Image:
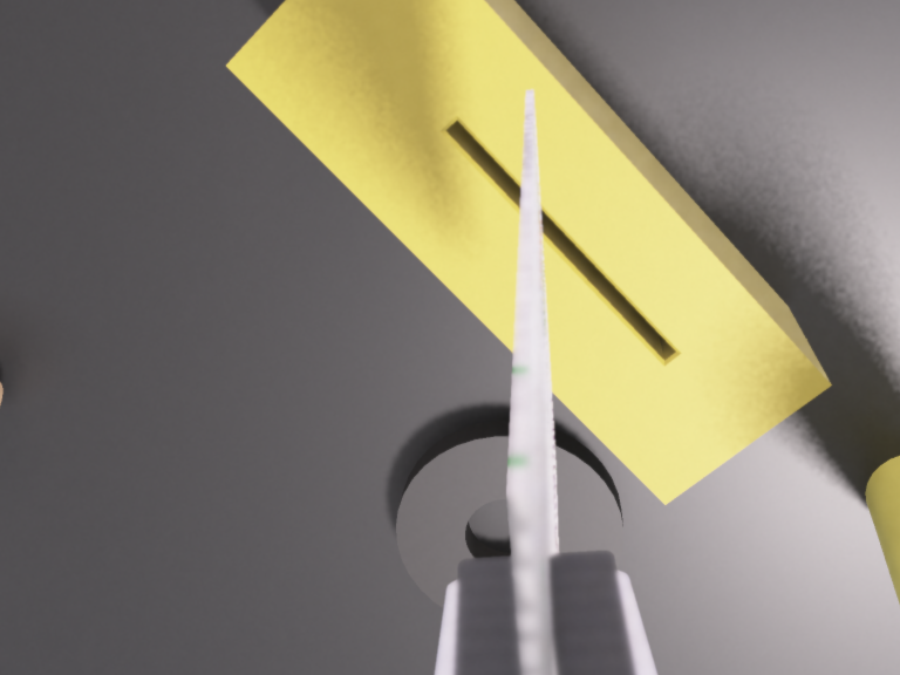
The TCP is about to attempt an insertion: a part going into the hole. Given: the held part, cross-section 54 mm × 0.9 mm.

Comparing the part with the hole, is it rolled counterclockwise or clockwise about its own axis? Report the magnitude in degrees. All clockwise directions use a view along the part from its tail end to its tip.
clockwise, 39 degrees
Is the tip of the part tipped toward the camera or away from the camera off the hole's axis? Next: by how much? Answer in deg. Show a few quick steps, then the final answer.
Tip at (542, 293)
50 mm back along its center line: (544, 516)
If it were straight, that would be at (533, 491)
The difference has a component of 24.6 px away from the camera
At about 9.6 px/mm, that's 24.6 / 9.6 = 2.6 mm
Its tail end leans asin(2.6 / 50) = 3° that way, so its tip points toward the camera
Final answer: toward, 3 degrees
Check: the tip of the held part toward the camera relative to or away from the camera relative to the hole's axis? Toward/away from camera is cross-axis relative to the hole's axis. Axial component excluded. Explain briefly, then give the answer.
Tip at (542, 293), hole at (564, 246)
Gap along the axis ≈ 39.6 mm
Pushed straight in, it lands at (545, 210)
Its miss has a component of 35.8 px toward the camera
Scale that way ≈ 5.7 px/mm
Offset = 35.8 / 5.7 = 6.3 mm
Final answer: toward
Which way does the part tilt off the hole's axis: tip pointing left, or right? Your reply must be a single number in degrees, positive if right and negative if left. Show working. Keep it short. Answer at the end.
Tip at (542, 293)
50 mm back along its center line: (544, 516)
If it were straight, that would be at (533, 491)
The difference has a component of 10.5 px right
At about 11.24 px/mm, that's 10.5 / 11.24 = 0.9 mm
Its tail end leans asin(0.9 / 50) = 1° that way, so its tip points left
Final answer: -1
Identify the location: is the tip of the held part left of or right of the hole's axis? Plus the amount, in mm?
left, 3.3 mm
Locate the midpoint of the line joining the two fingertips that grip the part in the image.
(537, 589)
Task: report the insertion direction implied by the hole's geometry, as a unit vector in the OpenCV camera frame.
[0.08, -0.40, 0.91]
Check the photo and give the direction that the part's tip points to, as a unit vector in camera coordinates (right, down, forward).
[0.06, -0.44, 0.89]
